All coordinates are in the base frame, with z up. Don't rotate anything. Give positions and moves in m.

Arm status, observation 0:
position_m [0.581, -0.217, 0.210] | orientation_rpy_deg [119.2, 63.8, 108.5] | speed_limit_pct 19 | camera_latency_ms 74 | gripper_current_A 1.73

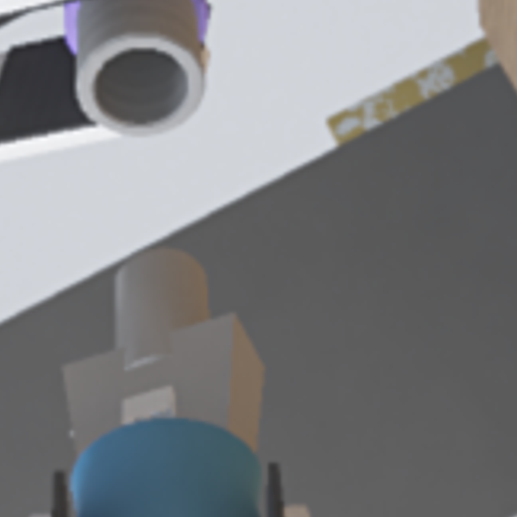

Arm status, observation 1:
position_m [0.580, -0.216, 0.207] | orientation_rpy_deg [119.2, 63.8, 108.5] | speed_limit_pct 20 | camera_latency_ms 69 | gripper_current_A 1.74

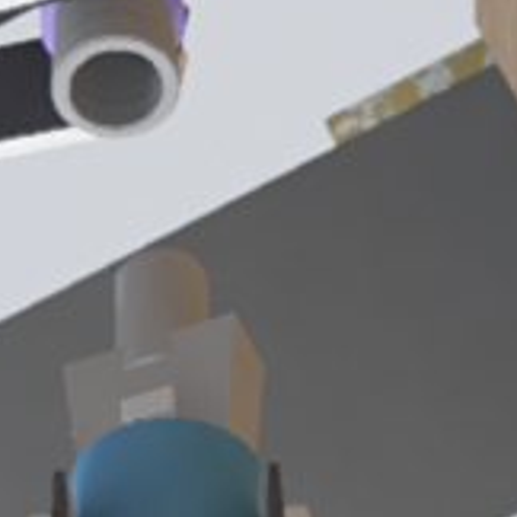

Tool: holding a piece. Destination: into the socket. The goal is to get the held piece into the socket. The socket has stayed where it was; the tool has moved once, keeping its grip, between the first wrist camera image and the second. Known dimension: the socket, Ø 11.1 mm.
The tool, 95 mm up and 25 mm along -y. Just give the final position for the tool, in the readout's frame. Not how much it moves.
[0.580, -0.241, 0.302]
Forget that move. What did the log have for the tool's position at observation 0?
[0.581, -0.217, 0.210]
